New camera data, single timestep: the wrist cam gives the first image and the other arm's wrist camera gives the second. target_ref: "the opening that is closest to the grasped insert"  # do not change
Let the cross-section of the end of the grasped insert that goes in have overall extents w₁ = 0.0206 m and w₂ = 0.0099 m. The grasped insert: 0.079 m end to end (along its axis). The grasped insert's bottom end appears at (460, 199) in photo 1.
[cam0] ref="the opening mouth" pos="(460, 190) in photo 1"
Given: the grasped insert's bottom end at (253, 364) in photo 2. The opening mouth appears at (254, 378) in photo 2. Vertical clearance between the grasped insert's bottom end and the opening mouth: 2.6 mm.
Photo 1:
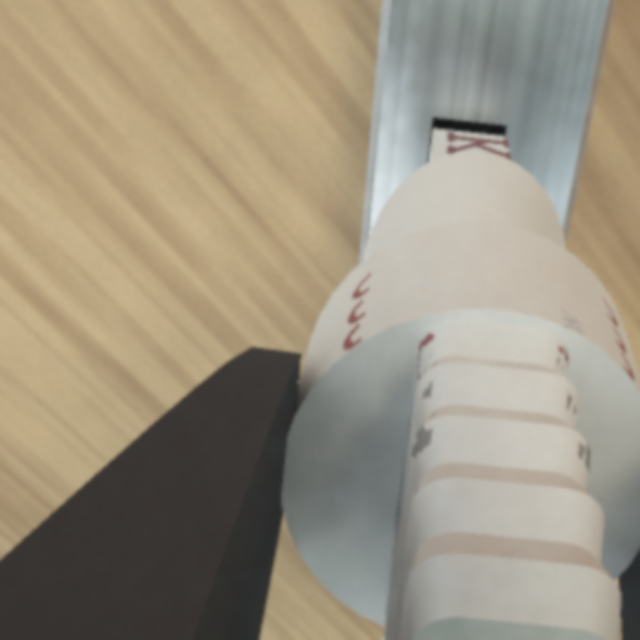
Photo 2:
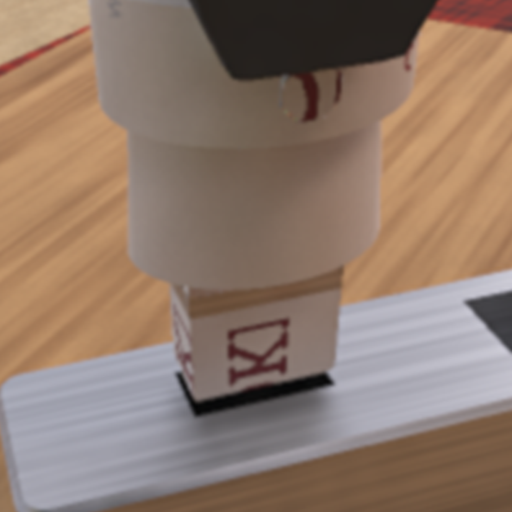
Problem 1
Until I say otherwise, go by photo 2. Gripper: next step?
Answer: It's lined up and straight, so push it straight in.

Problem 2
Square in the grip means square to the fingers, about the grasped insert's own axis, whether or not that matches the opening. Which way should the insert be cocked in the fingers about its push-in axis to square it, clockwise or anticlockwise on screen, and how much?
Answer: clockwise, 2°

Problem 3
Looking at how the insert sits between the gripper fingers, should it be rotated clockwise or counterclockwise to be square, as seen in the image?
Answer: Clockwise

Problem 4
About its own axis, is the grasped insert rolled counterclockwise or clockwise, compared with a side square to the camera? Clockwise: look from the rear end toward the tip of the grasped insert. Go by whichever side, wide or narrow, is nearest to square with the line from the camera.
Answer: Counterclockwise
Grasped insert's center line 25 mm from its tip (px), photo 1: (463, 296)
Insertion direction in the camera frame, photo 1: [0.03, -0.44, 0.90]
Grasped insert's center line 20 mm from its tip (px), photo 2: (254, 245)
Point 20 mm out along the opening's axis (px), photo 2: (255, 262)
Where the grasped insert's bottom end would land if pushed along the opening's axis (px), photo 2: (253, 378)
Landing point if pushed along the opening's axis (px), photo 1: (459, 191)
